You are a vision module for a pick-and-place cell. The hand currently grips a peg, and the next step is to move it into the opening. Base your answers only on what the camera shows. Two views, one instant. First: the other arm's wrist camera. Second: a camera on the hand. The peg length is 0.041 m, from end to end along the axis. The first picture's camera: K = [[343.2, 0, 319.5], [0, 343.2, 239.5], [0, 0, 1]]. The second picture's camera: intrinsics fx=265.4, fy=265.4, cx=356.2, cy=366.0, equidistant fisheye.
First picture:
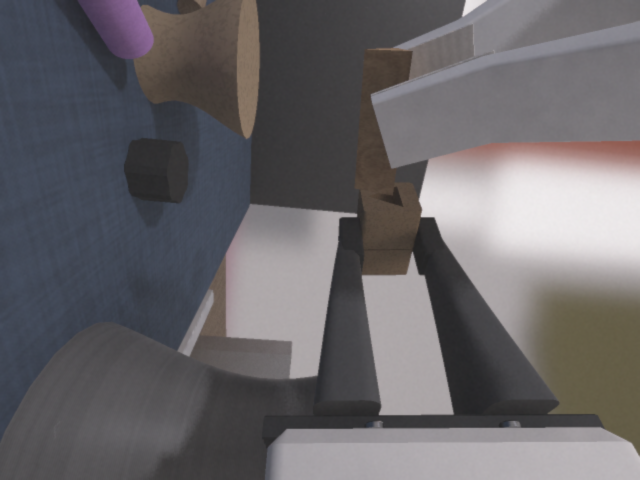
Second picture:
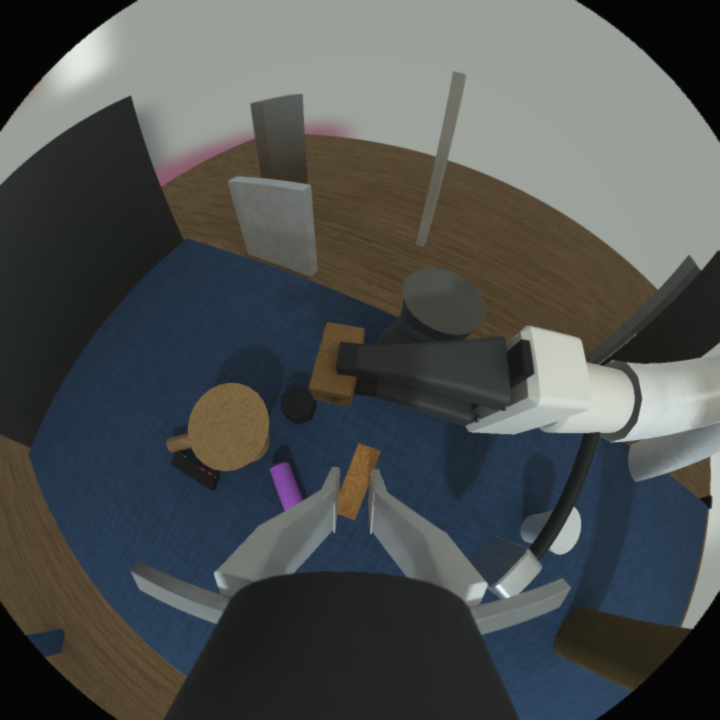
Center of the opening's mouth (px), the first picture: [389, 196]
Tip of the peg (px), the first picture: [376, 187]
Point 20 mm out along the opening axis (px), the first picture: [396, 154]
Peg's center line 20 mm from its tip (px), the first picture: [383, 127]
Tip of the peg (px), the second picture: [370, 447]
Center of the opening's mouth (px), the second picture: [331, 398]
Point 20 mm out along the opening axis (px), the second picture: [322, 434]
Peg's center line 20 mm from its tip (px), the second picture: [357, 481]
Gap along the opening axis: 21.3 mm
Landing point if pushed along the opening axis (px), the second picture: [376, 411]
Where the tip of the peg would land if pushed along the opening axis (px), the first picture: [370, 235]
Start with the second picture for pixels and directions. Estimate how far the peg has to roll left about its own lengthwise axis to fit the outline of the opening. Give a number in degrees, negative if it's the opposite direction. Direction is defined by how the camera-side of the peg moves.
-6
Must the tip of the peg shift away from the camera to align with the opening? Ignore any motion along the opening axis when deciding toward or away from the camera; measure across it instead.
No
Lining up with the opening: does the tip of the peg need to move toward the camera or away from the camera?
Toward
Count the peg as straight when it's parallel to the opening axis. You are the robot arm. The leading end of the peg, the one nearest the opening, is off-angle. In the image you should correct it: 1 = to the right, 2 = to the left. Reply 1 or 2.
2
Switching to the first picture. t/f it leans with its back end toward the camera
false
